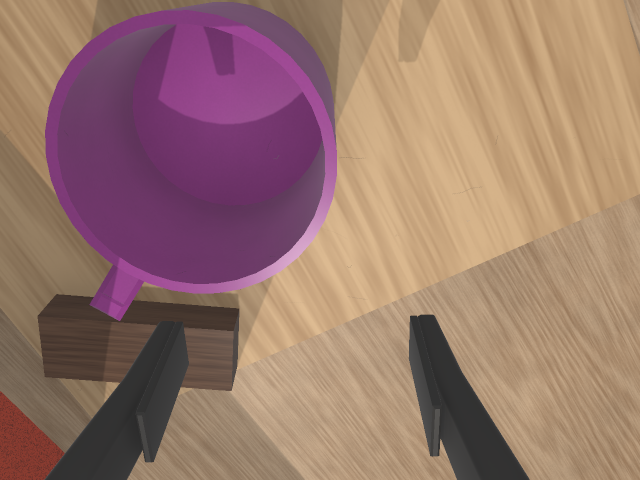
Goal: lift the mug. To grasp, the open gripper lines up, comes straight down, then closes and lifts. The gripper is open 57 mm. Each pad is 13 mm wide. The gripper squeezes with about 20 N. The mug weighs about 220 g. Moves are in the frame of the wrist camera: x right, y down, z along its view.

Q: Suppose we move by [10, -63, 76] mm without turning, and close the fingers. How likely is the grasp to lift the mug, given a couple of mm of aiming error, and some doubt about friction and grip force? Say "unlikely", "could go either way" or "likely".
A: likely
